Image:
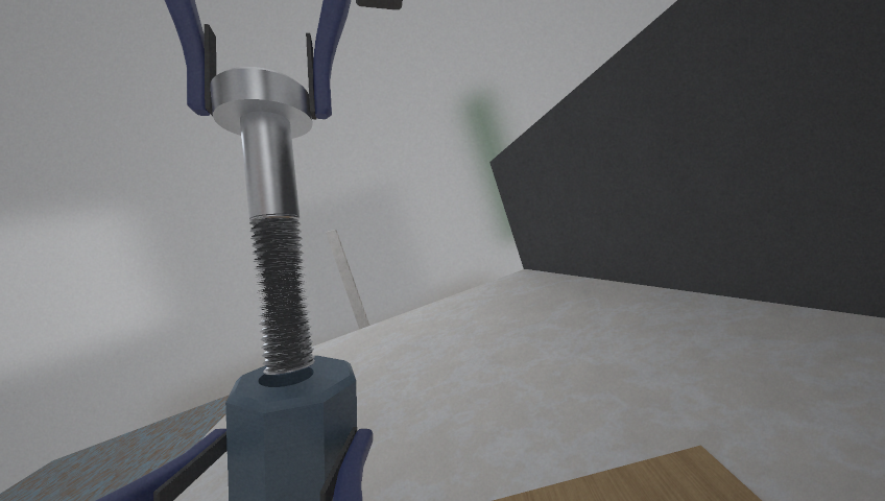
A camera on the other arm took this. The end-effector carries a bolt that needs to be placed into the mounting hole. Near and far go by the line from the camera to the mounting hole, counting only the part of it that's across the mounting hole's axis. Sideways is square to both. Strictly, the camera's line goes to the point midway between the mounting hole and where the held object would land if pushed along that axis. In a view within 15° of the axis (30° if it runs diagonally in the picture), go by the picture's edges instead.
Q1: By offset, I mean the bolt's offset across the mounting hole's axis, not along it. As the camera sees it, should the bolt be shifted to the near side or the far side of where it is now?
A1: the far side
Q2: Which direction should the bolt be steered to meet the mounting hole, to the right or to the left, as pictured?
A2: It should be steered to the left.
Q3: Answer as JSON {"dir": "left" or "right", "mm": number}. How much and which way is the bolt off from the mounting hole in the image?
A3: {"dir": "right", "mm": 1}
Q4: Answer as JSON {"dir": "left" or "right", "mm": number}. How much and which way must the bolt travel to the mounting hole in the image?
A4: {"dir": "left", "mm": 1}
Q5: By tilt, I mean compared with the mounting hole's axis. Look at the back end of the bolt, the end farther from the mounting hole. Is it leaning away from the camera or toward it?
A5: Away
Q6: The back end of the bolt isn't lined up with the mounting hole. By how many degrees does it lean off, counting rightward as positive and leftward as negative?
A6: -4°
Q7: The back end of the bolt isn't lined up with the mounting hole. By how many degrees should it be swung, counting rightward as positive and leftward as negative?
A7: +4°
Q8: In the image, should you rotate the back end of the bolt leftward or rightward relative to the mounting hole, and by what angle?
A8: Rightward, 4°
